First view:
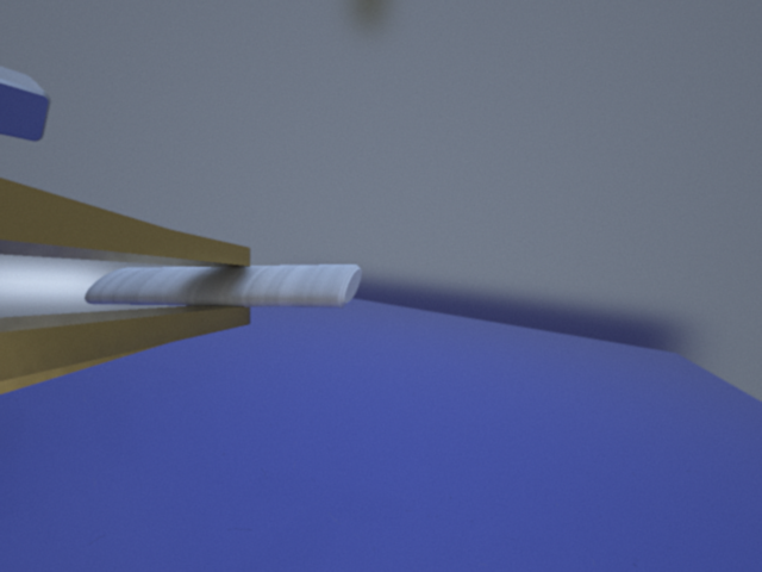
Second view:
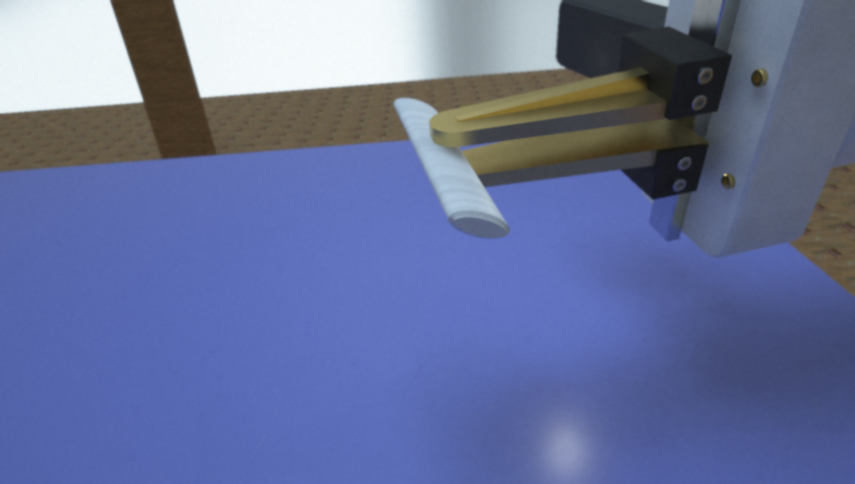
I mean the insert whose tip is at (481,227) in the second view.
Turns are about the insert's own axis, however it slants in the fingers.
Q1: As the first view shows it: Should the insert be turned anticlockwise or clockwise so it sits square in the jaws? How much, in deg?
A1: 30° clockwise
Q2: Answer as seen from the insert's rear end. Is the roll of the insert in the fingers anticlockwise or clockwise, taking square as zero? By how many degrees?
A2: 30° anticlockwise
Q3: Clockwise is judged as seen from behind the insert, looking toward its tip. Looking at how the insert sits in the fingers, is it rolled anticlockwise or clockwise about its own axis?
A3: anticlockwise
